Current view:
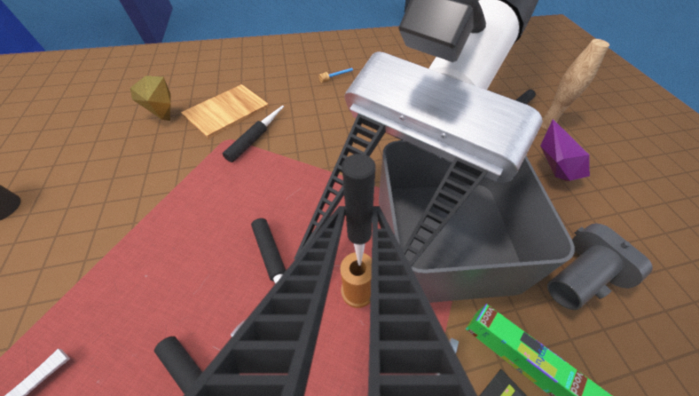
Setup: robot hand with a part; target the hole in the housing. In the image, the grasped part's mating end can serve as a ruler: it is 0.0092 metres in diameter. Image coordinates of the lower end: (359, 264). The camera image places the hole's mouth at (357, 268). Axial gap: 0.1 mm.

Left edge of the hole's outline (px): (349, 268)
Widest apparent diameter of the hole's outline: 17 px
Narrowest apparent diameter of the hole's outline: 16 px
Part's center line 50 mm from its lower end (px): (359, 230)
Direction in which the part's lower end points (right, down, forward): [-0.04, 0.57, 0.82]
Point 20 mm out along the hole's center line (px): (357, 256)
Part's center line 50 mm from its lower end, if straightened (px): (359, 230)
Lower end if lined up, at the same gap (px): (357, 267)
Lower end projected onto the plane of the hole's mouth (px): (359, 264)
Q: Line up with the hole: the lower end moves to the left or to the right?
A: Left
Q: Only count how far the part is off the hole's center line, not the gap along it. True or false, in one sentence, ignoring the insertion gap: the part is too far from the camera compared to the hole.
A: True, it is too far from the camera.
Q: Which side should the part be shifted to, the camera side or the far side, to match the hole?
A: The camera side, 3 mm.
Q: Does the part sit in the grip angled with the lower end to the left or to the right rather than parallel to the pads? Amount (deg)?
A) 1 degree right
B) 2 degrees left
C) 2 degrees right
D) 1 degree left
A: B
